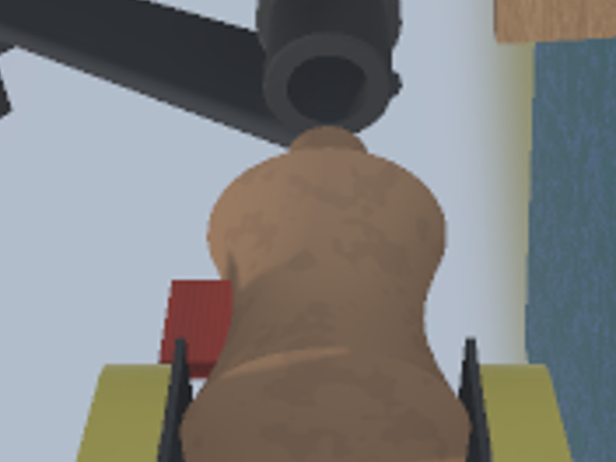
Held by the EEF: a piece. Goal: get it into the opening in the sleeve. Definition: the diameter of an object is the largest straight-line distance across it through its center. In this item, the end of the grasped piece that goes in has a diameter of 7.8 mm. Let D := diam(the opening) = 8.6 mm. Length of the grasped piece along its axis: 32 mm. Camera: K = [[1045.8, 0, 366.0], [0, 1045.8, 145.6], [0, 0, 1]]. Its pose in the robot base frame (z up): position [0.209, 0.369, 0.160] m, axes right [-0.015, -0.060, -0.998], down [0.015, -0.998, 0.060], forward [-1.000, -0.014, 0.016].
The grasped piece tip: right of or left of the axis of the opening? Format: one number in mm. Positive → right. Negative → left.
0
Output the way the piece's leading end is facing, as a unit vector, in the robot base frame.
[-0.79, 0.62, 0.00]
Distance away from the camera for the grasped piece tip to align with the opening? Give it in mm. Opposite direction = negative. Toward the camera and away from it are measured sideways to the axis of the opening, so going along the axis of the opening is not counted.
0
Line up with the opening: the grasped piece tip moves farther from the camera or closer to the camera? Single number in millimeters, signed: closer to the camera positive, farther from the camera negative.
0
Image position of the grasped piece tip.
(328, 157)
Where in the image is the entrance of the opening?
(328, 89)
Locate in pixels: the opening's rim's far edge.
(328, 122)
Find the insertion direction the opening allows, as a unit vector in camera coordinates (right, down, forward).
[-0.03, -0.63, 0.78]
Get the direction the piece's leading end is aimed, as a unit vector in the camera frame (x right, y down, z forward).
[-0.03, -0.63, 0.78]
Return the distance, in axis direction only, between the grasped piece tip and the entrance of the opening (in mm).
11 mm
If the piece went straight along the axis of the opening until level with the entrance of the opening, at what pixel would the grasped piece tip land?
(328, 89)
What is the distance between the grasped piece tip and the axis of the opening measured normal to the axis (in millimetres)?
0 mm
